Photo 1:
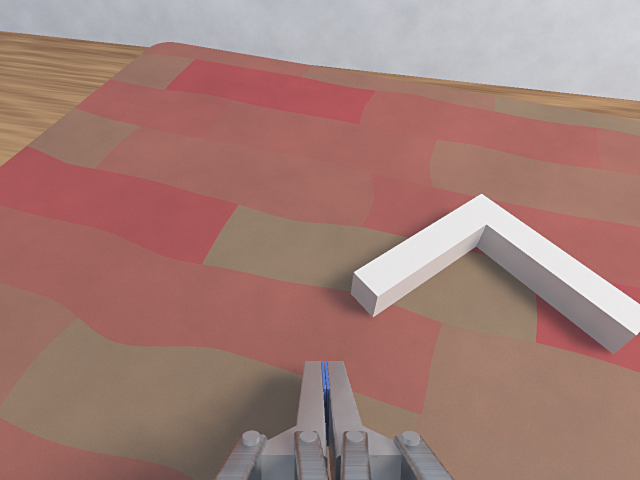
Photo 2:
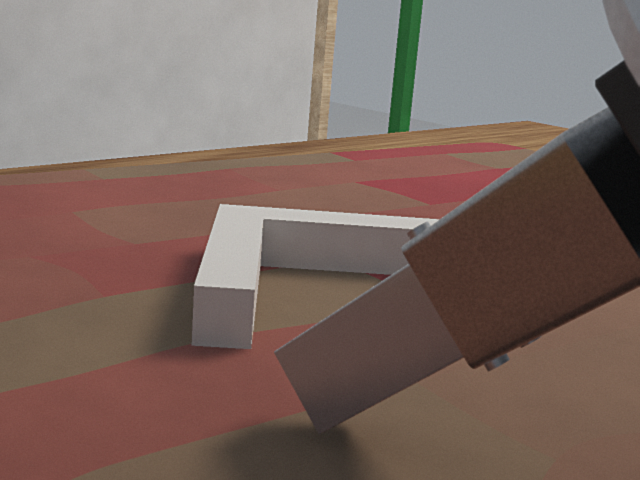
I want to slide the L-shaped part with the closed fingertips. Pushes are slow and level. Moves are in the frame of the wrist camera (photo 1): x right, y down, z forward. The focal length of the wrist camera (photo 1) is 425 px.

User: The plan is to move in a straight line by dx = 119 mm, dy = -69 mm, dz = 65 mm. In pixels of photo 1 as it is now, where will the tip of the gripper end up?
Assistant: [538, 221]

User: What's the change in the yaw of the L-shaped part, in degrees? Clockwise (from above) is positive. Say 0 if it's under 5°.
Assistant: 0
